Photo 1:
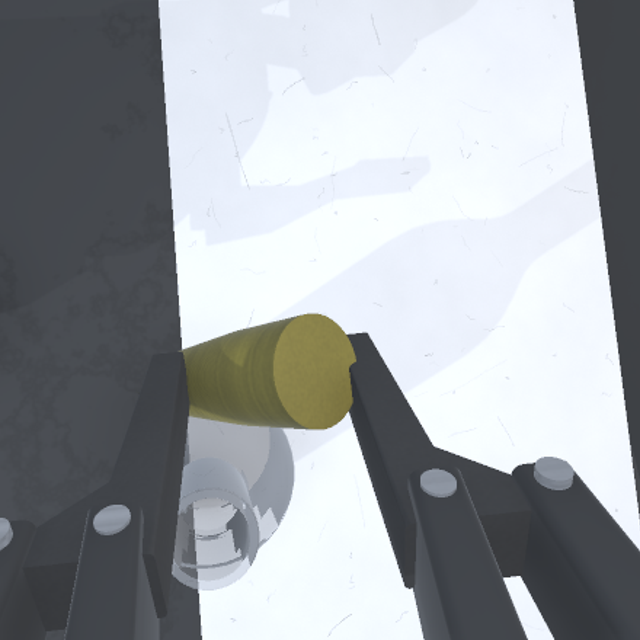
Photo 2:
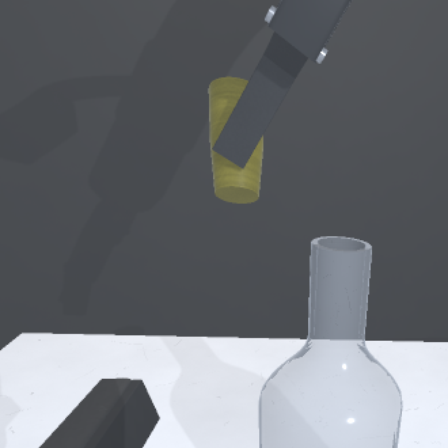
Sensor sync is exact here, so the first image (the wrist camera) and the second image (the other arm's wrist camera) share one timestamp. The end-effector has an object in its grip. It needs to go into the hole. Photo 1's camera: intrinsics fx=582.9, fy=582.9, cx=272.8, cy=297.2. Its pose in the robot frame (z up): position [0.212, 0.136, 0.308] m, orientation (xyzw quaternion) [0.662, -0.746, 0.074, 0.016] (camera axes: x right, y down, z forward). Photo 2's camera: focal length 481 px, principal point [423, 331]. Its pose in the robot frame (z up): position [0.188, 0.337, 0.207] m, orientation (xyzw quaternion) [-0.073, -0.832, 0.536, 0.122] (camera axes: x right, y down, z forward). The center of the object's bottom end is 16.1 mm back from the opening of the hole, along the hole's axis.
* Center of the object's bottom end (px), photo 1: [192, 381]
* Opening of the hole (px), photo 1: [210, 539]
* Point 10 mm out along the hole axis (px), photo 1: [210, 552]
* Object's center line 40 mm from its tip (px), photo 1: [312, 371]
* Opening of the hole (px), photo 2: [342, 243]
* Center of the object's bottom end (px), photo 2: [237, 195]
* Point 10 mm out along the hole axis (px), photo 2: [343, 219]
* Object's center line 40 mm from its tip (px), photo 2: [237, 97]
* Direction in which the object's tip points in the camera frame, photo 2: [0.05, 0.99, -0.14]
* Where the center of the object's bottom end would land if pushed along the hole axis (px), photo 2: [238, 237]
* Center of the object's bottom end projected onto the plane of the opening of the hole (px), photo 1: [193, 378]

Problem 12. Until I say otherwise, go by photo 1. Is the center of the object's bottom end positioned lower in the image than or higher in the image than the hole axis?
Higher

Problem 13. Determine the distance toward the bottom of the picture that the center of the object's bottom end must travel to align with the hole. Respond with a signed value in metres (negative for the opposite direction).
0.0400

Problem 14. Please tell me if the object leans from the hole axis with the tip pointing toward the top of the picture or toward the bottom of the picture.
Down

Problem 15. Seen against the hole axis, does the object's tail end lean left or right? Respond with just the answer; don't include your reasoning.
Right

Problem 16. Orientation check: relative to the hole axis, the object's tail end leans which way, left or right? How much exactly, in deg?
Right, 32°

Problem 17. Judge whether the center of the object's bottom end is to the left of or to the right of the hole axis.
Left

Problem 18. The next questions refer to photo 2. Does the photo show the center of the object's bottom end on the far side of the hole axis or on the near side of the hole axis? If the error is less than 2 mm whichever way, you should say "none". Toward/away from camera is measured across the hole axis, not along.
none
